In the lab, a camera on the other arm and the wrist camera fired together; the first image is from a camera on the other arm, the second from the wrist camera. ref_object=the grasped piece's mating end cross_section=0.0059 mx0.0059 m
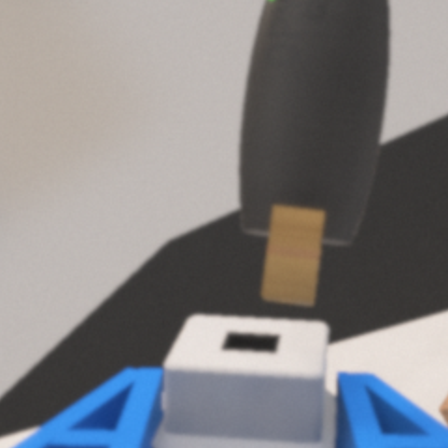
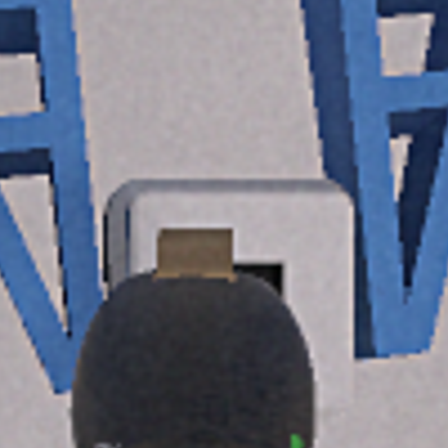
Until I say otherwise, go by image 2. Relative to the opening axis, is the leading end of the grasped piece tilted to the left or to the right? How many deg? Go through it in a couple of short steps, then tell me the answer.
Leading end at (194, 261)
30 mm back along its center line: (193, 421)
If it were straight, that would be at (229, 260)
The difference has a component of 33.9 px to the left
At about 15.06 px/mm, that's 33.9 / 15.06 = 2.3 mm
Its tail end leans asin(2.3 / 30) = 4° that way, so its leading end points to the right
So: Right, 4°
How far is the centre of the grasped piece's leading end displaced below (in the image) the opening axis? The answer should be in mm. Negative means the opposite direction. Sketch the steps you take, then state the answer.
Leading end at (194, 261), opening at (243, 302)
Gap along the axis ≈ 6.6 mm
Pushed straight in, it lands at (188, 262)
Its miss has a component of 40.8 px toward the top of the picture
Scale that way ≈ 12.05 px/mm
Offset = 40.8 / 12.05 = 3.4 mm
So: -3.4
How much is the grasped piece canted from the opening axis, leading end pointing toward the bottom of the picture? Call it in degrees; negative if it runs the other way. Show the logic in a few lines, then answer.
Leading end at (194, 261)
30 mm back along its center line: (193, 421)
If it were straight, that would be at (229, 260)
The difference has a component of 162.0 px toward the bottom of the picture
At about 15.11 px/mm, that's 162.0 / 15.11 = 10.7 mm
Its tail end leans asin(10.7 / 30) = 21° that way, so its leading end points toward the top of the picture
So: -21
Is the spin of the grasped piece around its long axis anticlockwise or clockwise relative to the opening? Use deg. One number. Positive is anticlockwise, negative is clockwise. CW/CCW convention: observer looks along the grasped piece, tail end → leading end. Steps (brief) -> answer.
Across its leading end, its midline runs from (158, 261) to (231, 262)
Matched to the opening, that would run from (158, 261) to (231, 262)
So it's rolled about 0°
So: 0
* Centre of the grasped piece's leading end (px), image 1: (287, 301)
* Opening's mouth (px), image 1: (251, 342)
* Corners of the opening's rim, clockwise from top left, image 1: (229, 331), (279, 334), (275, 352), (222, 349)
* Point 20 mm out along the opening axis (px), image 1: (255, 181)
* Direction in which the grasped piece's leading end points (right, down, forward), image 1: [-0.13, 0.99, -0.06]
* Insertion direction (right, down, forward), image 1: [-0.02, 0.96, 0.29]
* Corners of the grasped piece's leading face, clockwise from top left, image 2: (158, 226), (232, 227), (231, 296), (158, 295)
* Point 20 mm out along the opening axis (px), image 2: (270, 307)
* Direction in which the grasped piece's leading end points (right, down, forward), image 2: [0.02, -0.35, 0.94]
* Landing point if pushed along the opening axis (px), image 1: (285, 354)
